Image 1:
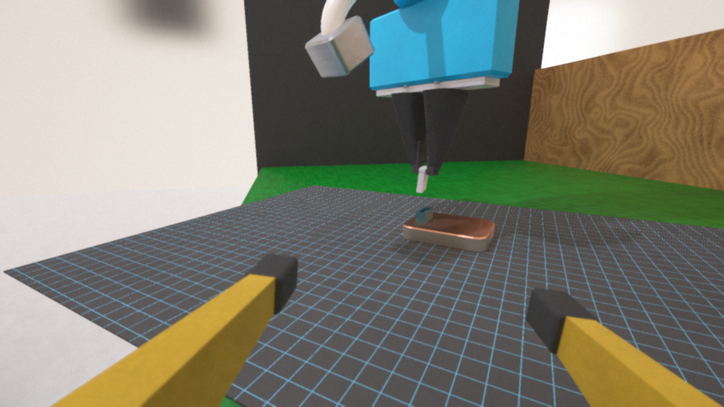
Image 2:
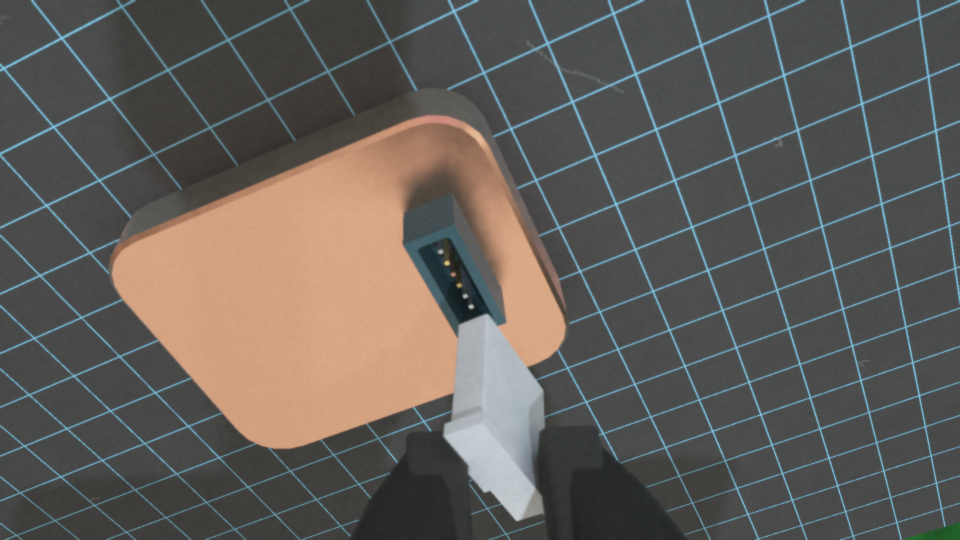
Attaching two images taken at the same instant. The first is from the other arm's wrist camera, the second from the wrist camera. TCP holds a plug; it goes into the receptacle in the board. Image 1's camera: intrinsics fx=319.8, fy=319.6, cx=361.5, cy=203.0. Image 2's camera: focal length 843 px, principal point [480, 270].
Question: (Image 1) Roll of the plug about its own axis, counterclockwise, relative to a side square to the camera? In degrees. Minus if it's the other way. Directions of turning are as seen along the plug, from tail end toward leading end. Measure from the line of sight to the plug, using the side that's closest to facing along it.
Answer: -11.3
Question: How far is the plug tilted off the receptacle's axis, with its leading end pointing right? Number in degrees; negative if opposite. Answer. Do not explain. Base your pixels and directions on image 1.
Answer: -5.4
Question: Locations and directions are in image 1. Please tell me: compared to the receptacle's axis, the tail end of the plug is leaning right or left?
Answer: Right
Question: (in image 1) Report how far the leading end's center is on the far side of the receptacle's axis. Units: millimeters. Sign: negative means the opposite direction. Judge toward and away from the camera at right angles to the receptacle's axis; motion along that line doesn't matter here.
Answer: 5.0
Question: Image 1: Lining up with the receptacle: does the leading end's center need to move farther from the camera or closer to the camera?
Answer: Closer
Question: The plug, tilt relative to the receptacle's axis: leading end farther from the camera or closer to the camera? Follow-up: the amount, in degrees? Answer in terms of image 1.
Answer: 2.0° farther
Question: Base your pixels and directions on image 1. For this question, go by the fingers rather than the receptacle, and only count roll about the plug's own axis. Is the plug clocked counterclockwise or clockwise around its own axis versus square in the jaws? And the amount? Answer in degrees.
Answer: 30.1° counterclockwise
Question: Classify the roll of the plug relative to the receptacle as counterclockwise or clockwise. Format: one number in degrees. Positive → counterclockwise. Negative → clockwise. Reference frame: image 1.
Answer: 6.4
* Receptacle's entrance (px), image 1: [424, 210]
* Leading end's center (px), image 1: [421, 190]
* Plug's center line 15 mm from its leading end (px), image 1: [423, 174]
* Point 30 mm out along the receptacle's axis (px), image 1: [426, 177]
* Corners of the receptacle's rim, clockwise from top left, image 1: [417, 212], [424, 207], [430, 208], [424, 212]
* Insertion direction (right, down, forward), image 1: [0.00, 0.97, 0.24]
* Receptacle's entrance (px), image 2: [456, 285]
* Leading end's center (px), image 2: [502, 358]
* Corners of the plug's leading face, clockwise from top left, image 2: [457, 324], [487, 311], [544, 390], [515, 400]
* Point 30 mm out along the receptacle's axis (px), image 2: [465, 419]
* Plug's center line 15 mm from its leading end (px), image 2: [501, 435]
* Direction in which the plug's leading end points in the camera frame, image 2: [0.03, -0.62, 0.79]
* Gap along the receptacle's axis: 16.7 mm
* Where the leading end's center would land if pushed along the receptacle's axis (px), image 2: [493, 290]
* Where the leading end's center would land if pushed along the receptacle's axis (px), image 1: [420, 208]
